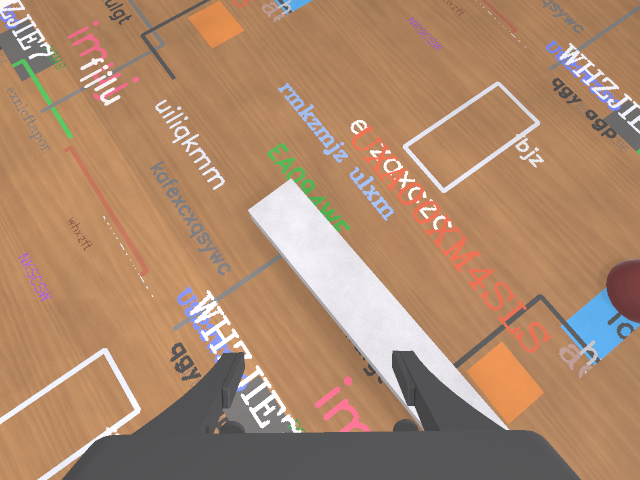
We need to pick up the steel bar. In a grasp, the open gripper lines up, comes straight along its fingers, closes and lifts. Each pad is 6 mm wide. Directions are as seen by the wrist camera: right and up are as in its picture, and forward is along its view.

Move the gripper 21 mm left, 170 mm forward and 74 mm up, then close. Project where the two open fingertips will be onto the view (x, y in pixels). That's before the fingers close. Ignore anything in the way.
(259, 196) and (323, 196)

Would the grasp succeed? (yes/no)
no

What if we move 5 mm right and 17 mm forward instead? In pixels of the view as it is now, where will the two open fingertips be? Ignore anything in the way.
(266, 346) and (396, 345)

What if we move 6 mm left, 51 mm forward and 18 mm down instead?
(253, 365) and (360, 364)
